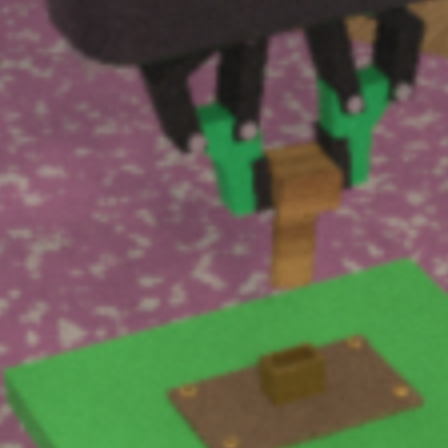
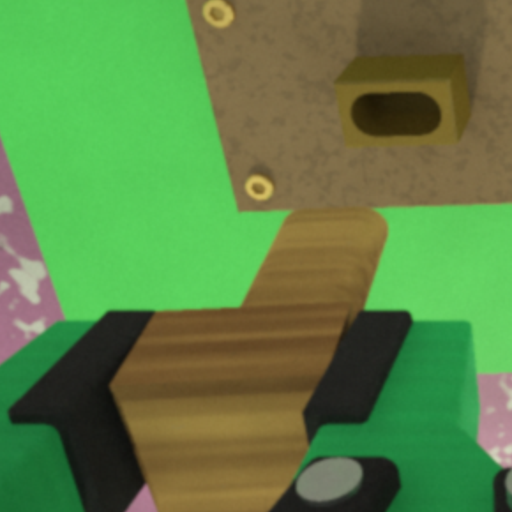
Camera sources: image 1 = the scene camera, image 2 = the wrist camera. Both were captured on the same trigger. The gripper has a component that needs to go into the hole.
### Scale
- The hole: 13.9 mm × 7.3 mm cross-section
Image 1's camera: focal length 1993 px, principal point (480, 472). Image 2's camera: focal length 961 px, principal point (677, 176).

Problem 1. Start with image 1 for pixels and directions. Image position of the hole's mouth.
(292, 356)

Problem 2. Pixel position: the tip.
(291, 281)

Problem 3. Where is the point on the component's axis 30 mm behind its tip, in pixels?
(296, 191)

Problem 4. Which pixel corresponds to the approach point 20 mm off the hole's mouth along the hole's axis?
(289, 299)

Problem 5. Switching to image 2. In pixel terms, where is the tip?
(335, 229)

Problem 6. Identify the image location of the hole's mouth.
(396, 114)

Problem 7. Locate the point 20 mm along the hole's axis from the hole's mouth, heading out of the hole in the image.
(360, 169)

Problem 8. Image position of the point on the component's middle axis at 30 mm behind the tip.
(269, 390)

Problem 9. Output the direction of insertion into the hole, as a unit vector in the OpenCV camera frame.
[-0.02, -0.43, 0.90]

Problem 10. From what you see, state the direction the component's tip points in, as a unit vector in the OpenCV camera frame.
[-0.08, -0.49, 0.87]

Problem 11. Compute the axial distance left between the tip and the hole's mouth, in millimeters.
29.1 mm

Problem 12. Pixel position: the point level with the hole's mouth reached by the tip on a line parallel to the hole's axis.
(391, 139)

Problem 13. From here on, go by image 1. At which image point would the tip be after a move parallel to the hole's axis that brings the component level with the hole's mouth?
(294, 364)

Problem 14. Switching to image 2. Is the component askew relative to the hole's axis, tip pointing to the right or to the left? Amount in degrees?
left, 4°

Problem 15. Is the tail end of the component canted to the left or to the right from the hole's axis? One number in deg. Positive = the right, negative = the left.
4

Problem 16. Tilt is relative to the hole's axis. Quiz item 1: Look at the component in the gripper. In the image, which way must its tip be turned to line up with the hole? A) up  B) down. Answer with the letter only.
B

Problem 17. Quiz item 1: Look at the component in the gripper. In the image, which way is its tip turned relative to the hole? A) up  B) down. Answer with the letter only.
A

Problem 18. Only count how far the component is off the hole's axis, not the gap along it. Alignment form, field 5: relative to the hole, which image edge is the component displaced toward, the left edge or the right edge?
Left edge

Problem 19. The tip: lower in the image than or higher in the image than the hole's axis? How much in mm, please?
lower, 4.2 mm

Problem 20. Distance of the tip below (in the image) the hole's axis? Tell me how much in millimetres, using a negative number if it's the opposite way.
4.2

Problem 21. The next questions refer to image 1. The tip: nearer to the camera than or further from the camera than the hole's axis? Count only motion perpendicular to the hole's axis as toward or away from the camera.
nearer

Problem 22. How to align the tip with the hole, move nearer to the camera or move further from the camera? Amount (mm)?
further, 4.3 mm
